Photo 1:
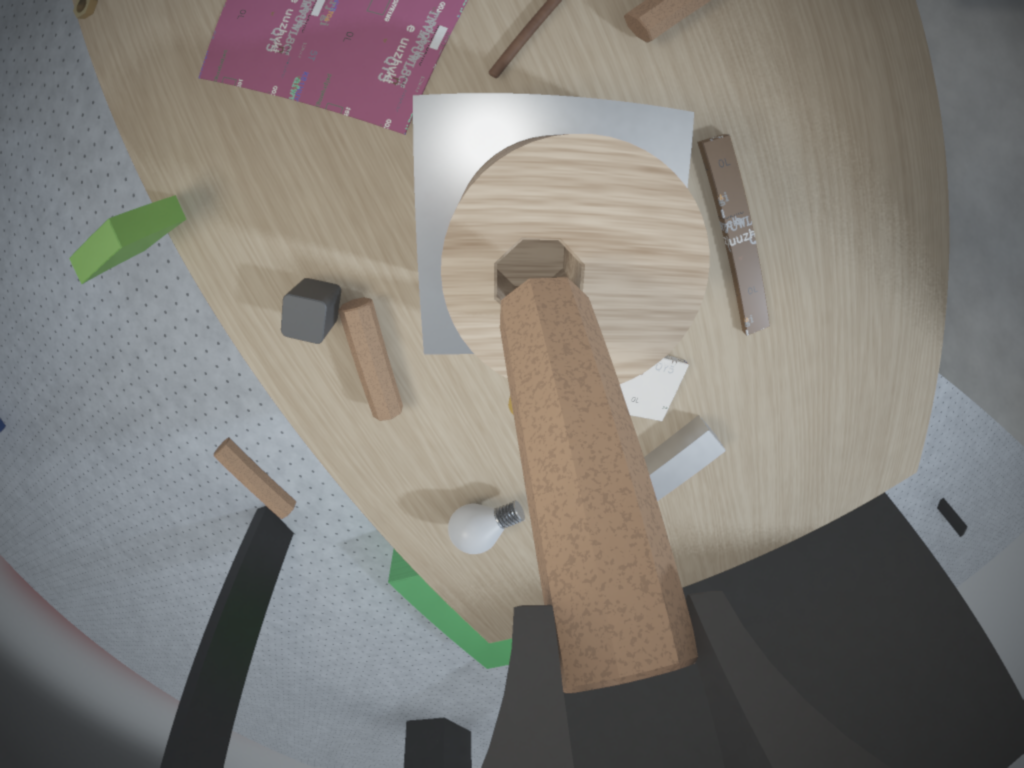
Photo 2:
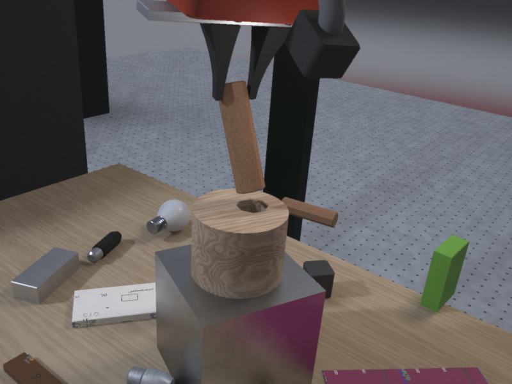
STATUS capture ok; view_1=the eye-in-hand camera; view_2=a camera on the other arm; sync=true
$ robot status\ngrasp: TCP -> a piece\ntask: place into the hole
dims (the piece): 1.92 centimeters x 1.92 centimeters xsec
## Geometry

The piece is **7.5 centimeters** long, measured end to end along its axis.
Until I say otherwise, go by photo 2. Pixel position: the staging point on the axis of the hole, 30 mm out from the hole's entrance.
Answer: (255, 165)
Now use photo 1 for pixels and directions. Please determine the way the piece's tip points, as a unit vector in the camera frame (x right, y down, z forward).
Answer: [-0.14, -0.78, 0.61]
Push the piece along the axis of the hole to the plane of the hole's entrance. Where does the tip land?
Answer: (538, 294)
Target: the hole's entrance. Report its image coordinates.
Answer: (539, 281)
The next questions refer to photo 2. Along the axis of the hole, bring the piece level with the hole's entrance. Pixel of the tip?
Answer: (250, 203)
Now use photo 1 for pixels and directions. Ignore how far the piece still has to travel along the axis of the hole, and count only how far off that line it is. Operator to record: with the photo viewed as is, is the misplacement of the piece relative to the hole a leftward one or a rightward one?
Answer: Leftward
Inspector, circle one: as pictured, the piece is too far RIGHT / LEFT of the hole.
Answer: Left
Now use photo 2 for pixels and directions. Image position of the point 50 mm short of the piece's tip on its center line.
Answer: (237, 119)
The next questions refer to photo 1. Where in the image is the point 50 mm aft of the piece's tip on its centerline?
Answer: (596, 527)
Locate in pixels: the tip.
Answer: (543, 309)
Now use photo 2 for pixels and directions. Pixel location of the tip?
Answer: (251, 190)
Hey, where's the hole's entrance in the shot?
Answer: (252, 205)
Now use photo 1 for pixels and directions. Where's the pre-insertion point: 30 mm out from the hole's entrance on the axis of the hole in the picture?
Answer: (556, 333)
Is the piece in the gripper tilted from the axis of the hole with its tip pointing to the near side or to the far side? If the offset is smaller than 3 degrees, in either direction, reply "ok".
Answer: Near side
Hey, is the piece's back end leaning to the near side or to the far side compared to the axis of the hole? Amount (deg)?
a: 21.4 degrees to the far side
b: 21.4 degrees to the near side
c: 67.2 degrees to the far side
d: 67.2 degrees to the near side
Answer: a
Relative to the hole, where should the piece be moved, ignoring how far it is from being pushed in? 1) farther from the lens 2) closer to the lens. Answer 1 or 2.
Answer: 2
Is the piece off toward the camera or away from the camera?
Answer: away from the camera
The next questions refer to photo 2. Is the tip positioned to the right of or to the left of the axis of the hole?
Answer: Left
